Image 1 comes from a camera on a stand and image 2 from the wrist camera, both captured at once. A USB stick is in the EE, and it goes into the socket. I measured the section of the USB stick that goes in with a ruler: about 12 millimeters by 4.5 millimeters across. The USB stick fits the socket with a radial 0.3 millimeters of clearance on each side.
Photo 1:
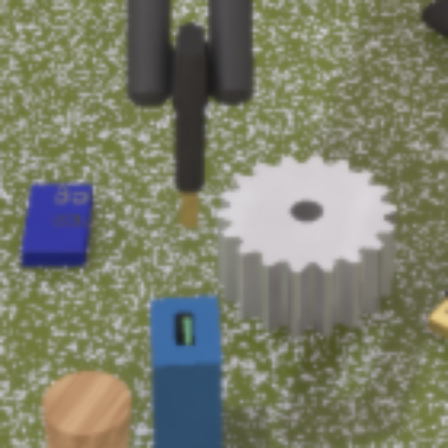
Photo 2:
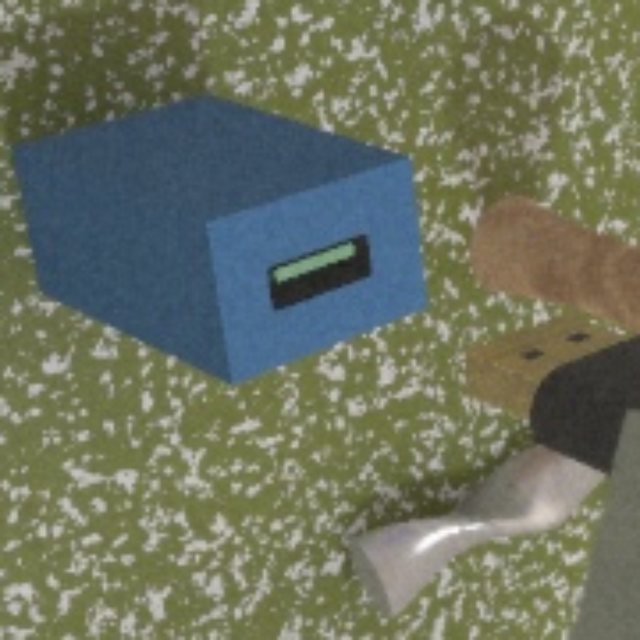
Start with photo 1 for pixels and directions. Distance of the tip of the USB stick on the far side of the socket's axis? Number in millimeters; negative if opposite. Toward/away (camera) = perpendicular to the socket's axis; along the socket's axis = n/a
3
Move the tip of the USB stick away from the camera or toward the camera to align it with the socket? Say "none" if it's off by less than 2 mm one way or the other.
Toward
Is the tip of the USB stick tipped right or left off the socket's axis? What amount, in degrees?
Left, 1°
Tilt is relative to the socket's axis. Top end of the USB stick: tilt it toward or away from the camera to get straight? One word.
toward
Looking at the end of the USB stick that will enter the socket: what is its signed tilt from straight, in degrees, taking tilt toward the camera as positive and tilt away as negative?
2°
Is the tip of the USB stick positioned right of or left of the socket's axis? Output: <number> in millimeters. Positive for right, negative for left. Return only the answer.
2
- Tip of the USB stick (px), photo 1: (188, 213)
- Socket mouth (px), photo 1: (184, 329)
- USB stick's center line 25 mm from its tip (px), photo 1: (189, 131)
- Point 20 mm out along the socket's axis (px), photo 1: (183, 268)
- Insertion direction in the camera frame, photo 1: [-0.01, 0.90, 0.43]
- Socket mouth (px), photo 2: (320, 271)
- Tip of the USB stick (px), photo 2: (517, 353)
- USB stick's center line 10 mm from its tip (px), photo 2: (588, 381)
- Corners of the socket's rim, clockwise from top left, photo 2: (266, 267), (367, 232), (372, 275), (272, 312)
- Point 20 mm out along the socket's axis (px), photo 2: (440, 319)
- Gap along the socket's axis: 35 mm
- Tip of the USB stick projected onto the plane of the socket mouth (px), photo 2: (294, 265)
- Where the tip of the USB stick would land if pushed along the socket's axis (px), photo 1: (190, 320)
